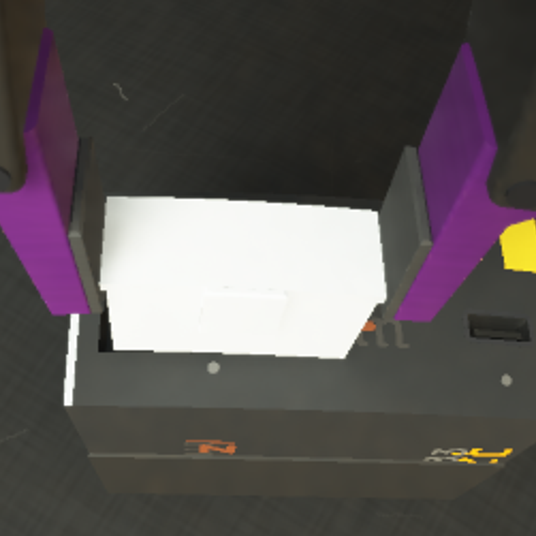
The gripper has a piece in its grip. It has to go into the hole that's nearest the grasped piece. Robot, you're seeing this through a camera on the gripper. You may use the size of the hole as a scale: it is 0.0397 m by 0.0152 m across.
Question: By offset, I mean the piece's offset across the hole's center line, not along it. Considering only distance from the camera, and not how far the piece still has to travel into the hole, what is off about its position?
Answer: It is too close to the camera
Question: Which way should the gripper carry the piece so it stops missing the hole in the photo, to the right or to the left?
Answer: It should carry it to the left.
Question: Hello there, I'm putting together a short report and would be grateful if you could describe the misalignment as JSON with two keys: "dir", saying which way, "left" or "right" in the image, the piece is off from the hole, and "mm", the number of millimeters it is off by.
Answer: {"dir": "right", "mm": 2.8}
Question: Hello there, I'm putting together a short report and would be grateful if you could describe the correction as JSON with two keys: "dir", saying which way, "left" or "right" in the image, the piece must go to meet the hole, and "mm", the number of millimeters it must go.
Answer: {"dir": "left", "mm": 2.8}
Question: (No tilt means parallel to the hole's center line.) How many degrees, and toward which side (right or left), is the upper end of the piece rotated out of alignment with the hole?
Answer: 3° to the right
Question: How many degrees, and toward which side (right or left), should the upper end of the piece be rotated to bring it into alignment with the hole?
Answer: 3° to the left
